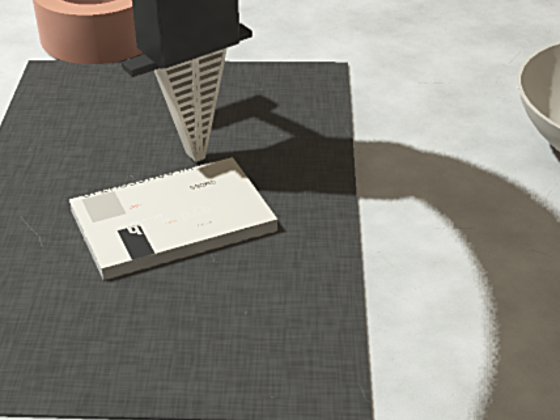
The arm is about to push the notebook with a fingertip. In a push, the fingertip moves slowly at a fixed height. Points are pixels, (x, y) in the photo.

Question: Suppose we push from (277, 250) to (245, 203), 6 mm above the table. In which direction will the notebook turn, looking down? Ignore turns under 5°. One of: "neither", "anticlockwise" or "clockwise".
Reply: anticlockwise
